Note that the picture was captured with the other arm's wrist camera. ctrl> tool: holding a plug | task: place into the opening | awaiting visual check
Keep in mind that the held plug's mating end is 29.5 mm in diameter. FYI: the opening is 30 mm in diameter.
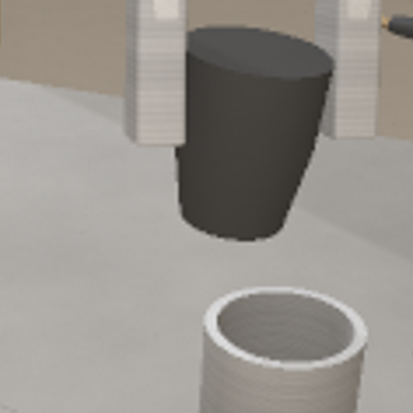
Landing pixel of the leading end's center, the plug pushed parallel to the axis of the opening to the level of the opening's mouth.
(224, 303)
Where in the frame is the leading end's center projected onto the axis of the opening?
(295, 236)
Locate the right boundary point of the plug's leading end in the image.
(283, 224)
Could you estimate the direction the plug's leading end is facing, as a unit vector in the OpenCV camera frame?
[-0.18, 0.94, 0.30]
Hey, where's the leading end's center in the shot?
(231, 216)
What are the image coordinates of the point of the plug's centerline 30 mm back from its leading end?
(252, 84)
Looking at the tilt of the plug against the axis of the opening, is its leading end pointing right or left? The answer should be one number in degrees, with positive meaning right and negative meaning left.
-4
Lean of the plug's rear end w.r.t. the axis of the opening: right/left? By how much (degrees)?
Right, 4°
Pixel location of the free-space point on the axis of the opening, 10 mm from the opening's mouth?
(290, 284)
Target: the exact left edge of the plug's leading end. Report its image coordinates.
(180, 207)
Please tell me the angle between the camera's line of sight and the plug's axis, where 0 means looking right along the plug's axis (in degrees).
64°
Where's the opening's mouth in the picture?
(286, 325)
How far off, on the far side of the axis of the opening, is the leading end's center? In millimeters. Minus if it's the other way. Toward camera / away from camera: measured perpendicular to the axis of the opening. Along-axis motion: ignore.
+7.0
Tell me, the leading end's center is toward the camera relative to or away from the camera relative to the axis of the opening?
Away
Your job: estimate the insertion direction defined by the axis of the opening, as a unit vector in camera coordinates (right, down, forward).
[-0.11, 0.95, 0.30]
